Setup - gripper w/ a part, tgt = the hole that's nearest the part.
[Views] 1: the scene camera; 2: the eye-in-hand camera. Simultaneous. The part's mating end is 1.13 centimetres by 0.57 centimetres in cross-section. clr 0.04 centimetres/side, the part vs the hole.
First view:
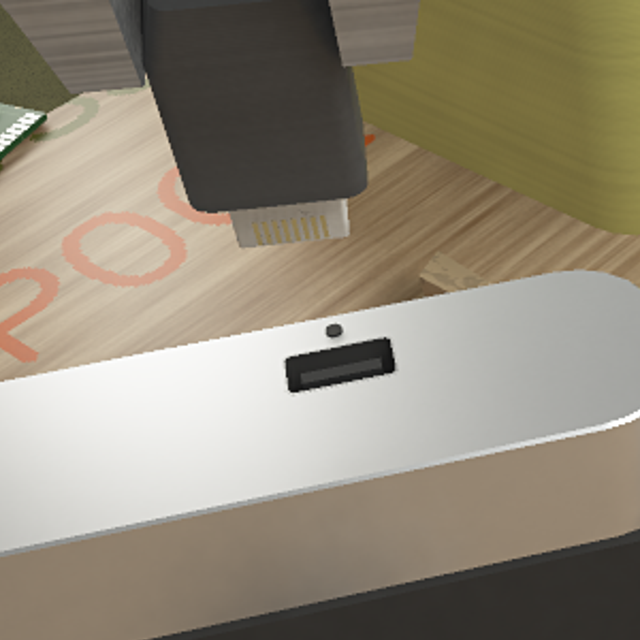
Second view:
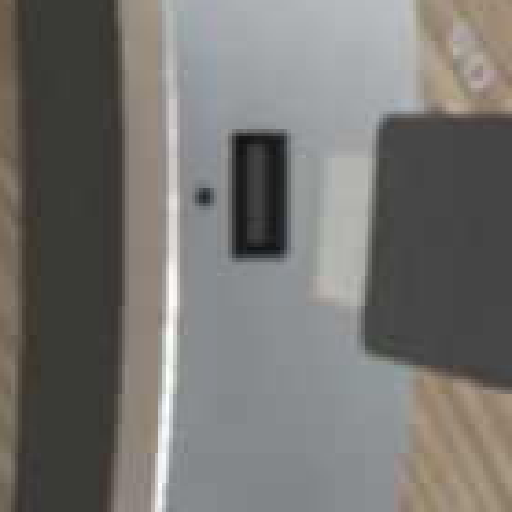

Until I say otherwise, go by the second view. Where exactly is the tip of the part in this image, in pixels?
(344, 227)

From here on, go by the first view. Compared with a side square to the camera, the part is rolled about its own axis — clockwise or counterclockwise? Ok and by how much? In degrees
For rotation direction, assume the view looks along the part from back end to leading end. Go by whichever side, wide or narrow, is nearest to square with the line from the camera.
Clockwise, 8.5°

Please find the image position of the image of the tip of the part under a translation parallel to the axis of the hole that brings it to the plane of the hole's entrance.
(331, 367)

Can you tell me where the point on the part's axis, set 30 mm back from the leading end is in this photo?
(237, 7)

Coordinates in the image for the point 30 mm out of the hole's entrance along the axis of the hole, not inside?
(281, 137)

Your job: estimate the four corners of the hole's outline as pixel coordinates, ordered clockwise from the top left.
(283, 357), (389, 336), (397, 372), (288, 394)

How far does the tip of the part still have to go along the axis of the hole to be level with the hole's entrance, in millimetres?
20 mm

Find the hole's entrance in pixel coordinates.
(340, 365)

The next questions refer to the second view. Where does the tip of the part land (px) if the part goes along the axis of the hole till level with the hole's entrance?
(260, 206)

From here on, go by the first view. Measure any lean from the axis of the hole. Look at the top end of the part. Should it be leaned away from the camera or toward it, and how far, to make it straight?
Away from the camera, 15.2 degrees

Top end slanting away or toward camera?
toward

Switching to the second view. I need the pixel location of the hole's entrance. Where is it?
(260, 195)

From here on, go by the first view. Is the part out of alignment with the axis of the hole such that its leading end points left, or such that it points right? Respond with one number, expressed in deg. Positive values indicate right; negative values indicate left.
0.0

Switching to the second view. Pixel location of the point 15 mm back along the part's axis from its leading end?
(469, 243)

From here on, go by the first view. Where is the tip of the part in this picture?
(293, 222)

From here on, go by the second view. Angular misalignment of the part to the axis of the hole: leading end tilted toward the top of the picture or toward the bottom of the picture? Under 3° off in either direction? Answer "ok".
Down

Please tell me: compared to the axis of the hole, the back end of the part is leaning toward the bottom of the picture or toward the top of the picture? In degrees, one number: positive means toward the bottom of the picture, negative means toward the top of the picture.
-4.0
